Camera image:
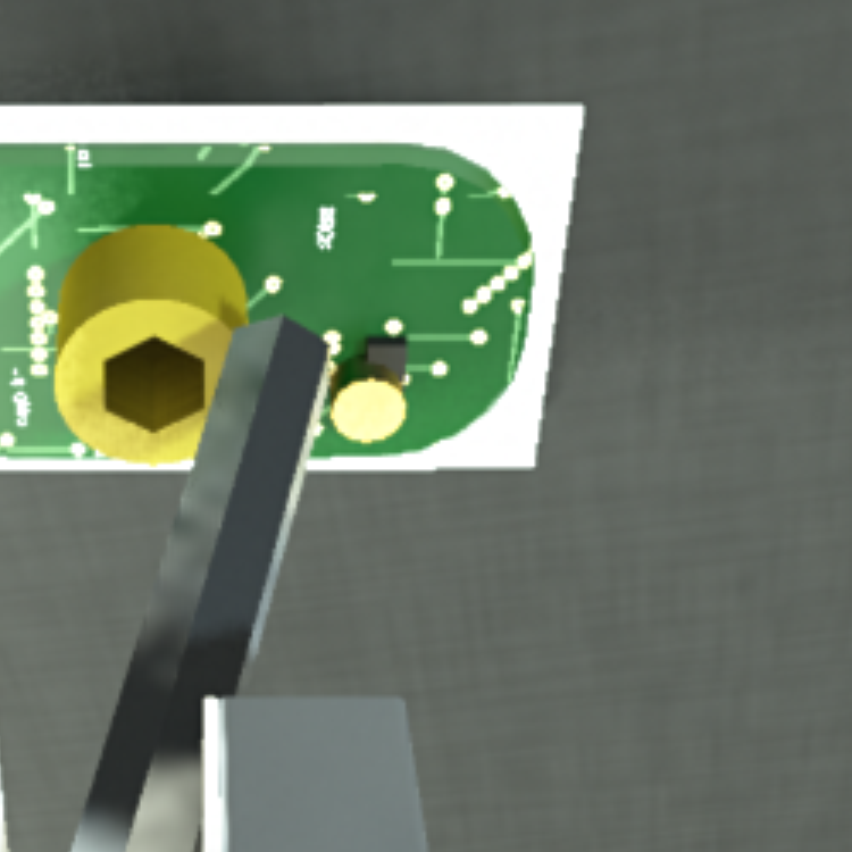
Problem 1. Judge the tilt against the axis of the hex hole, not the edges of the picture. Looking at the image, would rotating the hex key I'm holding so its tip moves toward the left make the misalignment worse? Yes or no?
No
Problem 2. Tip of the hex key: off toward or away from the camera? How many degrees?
Toward, 11°
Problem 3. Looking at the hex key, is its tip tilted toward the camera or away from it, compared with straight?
toward
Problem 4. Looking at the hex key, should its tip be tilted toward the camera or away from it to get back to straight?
away
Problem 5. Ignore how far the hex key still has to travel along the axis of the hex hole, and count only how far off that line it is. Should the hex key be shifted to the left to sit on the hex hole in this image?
Yes
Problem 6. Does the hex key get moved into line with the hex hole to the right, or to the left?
left
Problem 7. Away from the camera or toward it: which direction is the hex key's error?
Toward the camera.
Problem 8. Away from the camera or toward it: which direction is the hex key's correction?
Away from the camera.
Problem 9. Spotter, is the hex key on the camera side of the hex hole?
Yes
